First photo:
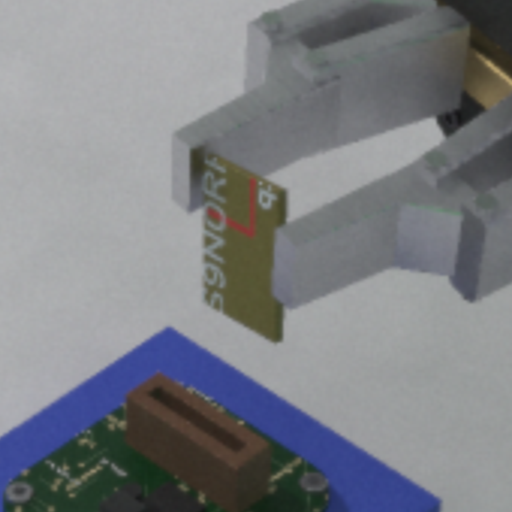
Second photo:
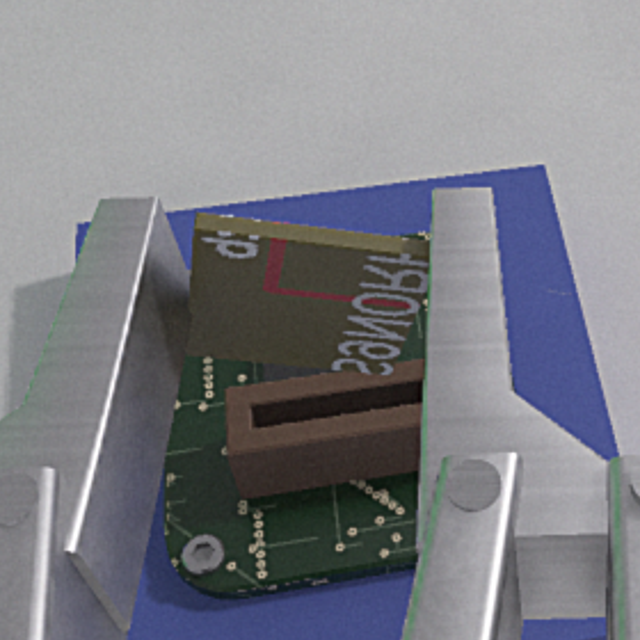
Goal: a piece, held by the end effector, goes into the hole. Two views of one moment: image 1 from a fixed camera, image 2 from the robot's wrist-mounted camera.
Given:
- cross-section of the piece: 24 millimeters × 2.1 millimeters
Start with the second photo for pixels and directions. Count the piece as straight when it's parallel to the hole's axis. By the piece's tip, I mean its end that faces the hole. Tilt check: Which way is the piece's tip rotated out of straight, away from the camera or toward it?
The tip is rotated 11° away from the camera.
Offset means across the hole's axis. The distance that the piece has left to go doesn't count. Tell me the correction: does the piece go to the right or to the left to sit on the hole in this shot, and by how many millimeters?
To the right, 6 millimeters
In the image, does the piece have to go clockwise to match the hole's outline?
No.
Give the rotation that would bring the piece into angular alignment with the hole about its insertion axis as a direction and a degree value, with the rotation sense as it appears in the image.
anticlockwise 10 deg
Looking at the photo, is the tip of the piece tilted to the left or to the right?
To the left.
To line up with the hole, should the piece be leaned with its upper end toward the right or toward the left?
Its upper end should be leaned toward the left.
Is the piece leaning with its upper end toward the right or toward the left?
Its upper end is leaning toward the right.
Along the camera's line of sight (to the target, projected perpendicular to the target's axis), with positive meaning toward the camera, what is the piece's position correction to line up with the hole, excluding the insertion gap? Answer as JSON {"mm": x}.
{"mm": -7}
